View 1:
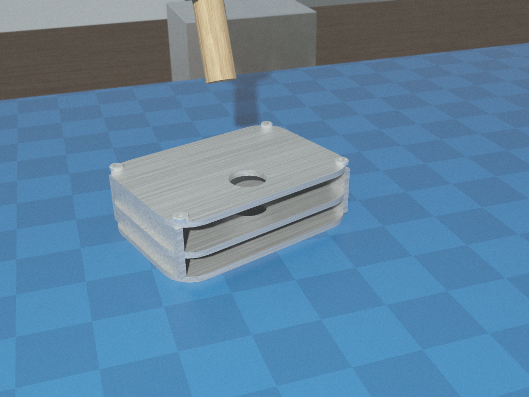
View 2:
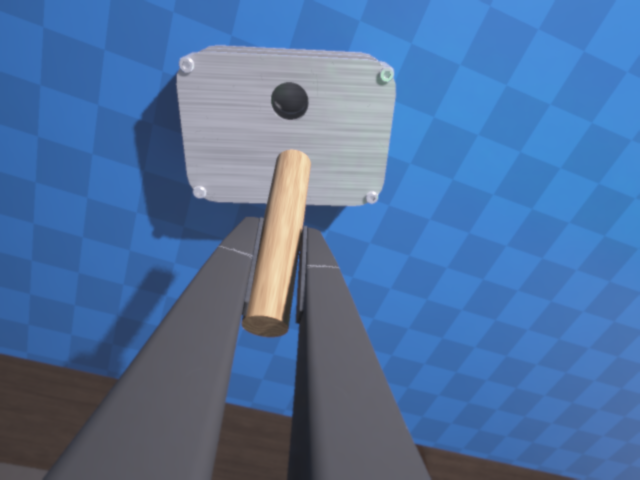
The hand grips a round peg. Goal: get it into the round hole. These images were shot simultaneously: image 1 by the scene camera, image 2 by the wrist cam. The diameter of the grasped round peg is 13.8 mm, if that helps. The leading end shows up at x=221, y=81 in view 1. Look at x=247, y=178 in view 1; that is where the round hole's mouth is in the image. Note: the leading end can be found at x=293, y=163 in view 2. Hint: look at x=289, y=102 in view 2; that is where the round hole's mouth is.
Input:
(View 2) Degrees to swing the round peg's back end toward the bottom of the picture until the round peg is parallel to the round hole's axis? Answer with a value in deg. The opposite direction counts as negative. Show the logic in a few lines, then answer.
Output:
Leading end at x=293, y=163
50 mm back along its center line: x=275, y=268
If it were straight, that would be at x=289, y=222
The difference has a component of 52.1 px toward the bottom of the picture
At about 2.82 px/mm, that's 52.1 / 2.82 = 18.5 mm
Its back end leans asin(18.5 / 50) = 22° that way, so its leading end points toward the top of the picture
So: -22
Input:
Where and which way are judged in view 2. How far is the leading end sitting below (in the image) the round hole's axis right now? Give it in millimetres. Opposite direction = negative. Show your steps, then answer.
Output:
Leading end at x=293, y=163, round hole at x=289, y=102
Gap along the axis ≈ 43.3 mm
Pushed straight in, it lands at x=295, y=132
Its miss has a component of 30.7 px toward the bottom of the picture
Scale that way ≈ 2.14 px/mm
Offset = 30.7 / 2.14 = 14.3 mm
So: 14.3
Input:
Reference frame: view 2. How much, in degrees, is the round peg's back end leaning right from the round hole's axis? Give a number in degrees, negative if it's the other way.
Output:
-6
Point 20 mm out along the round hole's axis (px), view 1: x=246, y=137
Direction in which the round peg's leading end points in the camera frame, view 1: [0.16, 0.98, 0.12]
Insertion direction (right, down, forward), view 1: [0.01, 0.88, 0.47]
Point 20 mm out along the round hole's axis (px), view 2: x=288, y=112
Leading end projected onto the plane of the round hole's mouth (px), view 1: x=225, y=169
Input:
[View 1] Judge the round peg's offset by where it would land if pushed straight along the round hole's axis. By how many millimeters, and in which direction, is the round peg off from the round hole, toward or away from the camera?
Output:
10.2 mm away from the camera
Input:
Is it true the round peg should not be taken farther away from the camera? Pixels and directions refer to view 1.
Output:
Yes
